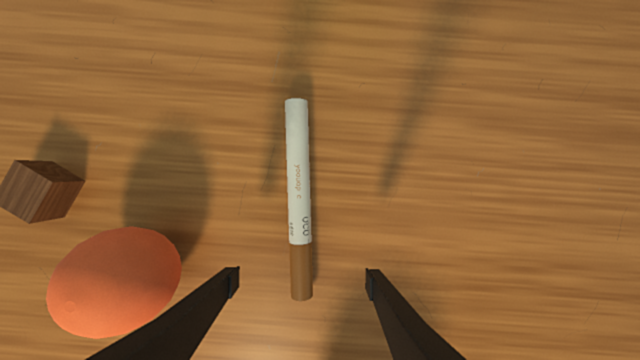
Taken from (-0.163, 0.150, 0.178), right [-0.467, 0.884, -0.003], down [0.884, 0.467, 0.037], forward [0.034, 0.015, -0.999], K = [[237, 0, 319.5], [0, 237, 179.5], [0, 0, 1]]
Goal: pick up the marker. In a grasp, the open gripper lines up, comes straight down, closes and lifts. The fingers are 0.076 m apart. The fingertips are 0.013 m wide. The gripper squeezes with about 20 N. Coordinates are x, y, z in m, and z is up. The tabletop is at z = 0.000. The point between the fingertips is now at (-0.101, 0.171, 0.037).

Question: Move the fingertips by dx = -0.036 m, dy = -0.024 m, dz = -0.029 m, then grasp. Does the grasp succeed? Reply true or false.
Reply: true

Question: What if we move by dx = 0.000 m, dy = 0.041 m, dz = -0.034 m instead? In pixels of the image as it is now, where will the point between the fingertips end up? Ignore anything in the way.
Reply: (354, 282)

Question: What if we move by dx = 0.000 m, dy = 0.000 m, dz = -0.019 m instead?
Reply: (304, 264)
